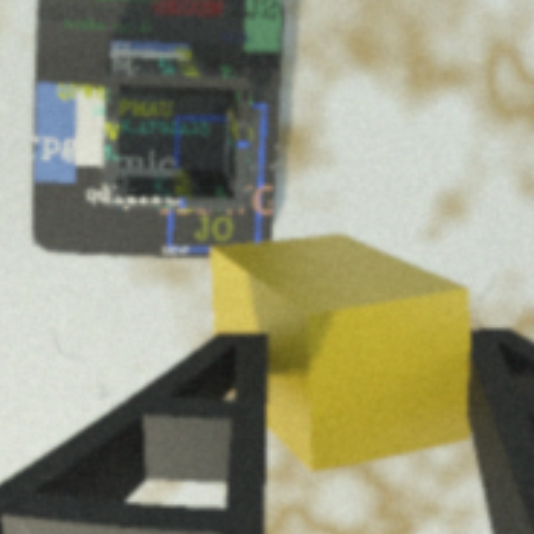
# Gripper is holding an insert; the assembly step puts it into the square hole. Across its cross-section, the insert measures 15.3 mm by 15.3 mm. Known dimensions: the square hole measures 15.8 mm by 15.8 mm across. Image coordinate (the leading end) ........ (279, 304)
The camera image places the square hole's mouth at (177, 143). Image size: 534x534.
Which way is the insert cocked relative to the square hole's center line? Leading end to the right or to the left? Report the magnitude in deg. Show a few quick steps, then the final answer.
Leading end at (279, 304)
20 mm back along its center line: (350, 353)
If it were straight, that would be at (312, 387)
The difference has a component of 47.3 px to the right
At about 10.67 px/mm, that's 47.3 / 10.67 = 4.4 mm
Its tail end leans asin(4.4 / 20) = 13° that way, so its leading end points to the left
=> Left, 13°

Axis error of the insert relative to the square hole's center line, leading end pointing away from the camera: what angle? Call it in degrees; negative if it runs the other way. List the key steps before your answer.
Leading end at (279, 304)
20 mm back along its center line: (350, 353)
If it were straight, that would be at (312, 387)
The difference has a component of 18.6 px nearer to the camera
At about 8.63 px/mm, that's 18.6 / 8.63 = 2.2 mm
Its tail end leans asin(2.2 / 20) = 6° that way, so its leading end points further from the camera
=> 6

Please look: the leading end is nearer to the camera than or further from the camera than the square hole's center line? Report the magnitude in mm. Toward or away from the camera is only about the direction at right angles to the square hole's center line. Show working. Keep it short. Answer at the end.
Leading end at (279, 304), square hole at (177, 143)
Gap along the axis ≈ 27.6 mm
Pushed straight in, it lands at (247, 220)
Its miss has a component of 93.4 px further from the camera
Scale that way ≈ 6.9 px/mm
Offset = 93.4 / 6.9 = 13.5 mm
=> Further, 13.5 mm
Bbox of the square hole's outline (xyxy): [116, 84, 240, 199]
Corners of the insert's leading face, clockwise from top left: (210, 246), (341, 232), (344, 356), (215, 374)
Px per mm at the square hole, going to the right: 7.6
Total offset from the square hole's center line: 14.8 mm
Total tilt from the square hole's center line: 14°
